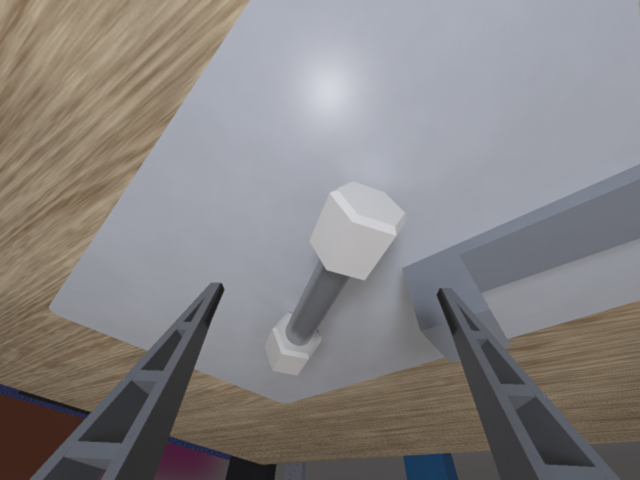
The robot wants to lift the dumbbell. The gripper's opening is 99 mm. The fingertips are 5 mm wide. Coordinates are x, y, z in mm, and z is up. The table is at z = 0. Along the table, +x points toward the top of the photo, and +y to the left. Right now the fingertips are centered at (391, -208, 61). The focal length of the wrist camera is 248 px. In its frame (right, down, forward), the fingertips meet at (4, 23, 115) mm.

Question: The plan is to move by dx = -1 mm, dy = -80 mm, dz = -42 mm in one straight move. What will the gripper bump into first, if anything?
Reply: The dumbbell

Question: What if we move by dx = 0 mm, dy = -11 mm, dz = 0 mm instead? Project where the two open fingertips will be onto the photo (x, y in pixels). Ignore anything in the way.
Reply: (246, 286) and (462, 292)

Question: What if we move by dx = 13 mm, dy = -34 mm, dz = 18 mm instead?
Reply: (287, 303) and (560, 311)

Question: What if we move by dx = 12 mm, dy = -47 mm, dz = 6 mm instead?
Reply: (322, 282) and (571, 288)

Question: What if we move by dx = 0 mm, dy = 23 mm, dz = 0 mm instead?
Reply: (176, 285) and (387, 290)

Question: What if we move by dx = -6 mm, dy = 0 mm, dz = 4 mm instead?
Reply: (223, 300) and (436, 306)
